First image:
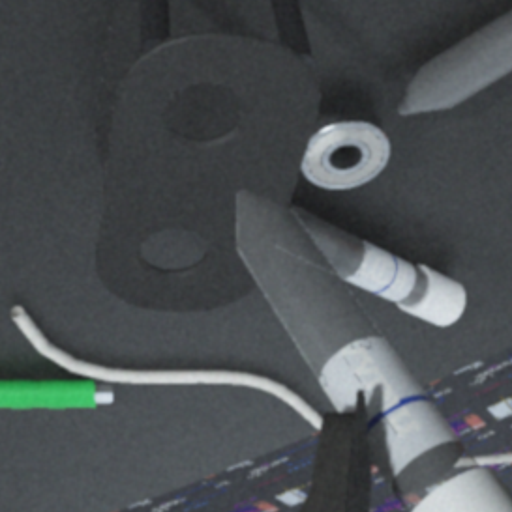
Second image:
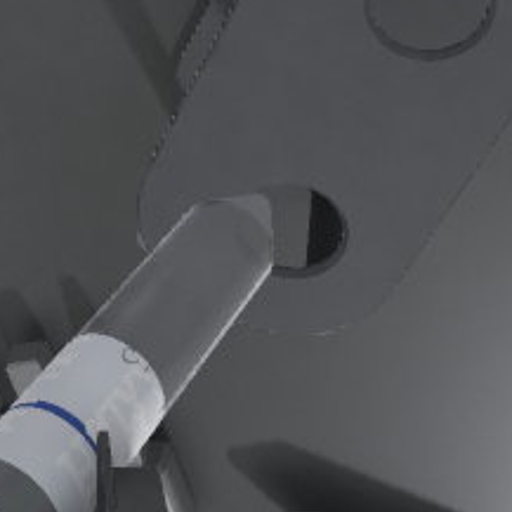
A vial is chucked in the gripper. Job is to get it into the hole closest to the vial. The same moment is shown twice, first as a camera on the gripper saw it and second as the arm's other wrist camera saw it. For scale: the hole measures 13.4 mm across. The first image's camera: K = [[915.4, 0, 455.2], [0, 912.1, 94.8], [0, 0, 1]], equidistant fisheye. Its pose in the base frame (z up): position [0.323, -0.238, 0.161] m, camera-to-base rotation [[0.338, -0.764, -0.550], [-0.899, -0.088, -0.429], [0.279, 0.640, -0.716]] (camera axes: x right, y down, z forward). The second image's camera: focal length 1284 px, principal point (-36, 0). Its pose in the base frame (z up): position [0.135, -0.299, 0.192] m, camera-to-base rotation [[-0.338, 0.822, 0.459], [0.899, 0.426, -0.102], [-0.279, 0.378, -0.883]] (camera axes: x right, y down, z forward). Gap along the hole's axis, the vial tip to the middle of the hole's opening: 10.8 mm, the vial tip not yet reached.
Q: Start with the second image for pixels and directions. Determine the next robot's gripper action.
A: Tilt the vial's rear end 17° to the right, pivoting on its tip. Shift the vial 4.1 mm to the right and 9.9 mm away from the viewer. Then guide it straight in.
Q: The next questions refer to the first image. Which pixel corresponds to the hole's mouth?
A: (204, 115)
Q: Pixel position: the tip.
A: (243, 195)
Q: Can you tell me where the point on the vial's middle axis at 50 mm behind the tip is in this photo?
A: (393, 420)
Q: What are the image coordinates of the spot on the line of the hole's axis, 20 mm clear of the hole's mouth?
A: (214, 200)
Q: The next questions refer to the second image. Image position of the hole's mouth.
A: (289, 230)
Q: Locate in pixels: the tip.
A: (259, 204)
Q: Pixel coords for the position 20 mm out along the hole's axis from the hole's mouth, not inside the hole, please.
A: (280, 322)
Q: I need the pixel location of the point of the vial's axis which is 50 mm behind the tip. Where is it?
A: (56, 451)
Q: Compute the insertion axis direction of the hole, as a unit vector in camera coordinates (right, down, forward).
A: [0.28, -0.38, 0.88]
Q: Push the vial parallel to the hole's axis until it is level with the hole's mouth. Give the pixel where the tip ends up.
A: (265, 160)
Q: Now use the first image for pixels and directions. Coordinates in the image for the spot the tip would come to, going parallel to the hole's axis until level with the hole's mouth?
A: (236, 151)
